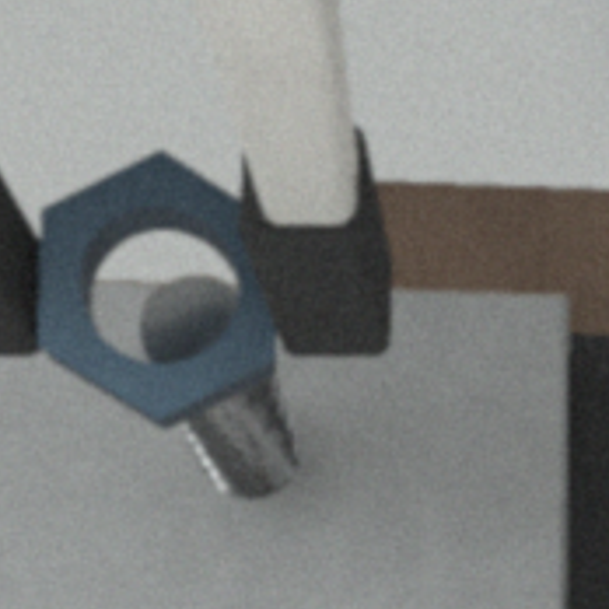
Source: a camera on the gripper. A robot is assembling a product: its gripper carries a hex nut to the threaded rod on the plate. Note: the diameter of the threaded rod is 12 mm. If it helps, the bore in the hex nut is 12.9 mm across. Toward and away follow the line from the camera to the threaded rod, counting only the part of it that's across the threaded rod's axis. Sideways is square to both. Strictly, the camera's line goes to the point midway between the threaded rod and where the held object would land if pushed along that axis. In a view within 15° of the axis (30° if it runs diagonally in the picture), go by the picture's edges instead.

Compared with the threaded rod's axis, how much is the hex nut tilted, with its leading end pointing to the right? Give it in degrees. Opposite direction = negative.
-0.9
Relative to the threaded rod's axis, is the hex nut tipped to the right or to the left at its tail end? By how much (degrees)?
Right, 0.9 degrees
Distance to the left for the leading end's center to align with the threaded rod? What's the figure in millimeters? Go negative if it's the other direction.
-1.6
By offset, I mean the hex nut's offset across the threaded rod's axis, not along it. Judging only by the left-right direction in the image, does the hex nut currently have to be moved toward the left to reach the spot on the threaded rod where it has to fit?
No
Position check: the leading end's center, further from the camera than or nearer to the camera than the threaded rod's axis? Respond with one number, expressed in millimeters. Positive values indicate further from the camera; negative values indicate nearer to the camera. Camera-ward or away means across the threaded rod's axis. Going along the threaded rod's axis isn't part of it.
-1.5
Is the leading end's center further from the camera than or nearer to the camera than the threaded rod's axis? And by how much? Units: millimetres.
Nearer, 1.5 mm
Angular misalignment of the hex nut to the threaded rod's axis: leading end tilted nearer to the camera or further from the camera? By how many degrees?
Further, 11.8 degrees
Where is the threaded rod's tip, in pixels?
[197, 330]
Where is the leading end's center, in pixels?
[167, 305]
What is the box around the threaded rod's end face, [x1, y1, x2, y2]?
[136, 273, 257, 388]
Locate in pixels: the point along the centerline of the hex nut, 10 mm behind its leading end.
[160, 285]
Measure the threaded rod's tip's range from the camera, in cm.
17.8 cm
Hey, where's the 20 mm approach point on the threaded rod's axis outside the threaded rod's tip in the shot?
[163, 251]
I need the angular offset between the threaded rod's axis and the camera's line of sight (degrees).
20.5 degrees
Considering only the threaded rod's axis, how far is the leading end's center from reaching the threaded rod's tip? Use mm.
12.5 mm
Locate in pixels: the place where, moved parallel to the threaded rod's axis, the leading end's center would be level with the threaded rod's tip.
[188, 350]
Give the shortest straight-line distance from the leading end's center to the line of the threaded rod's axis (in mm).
2.2 mm
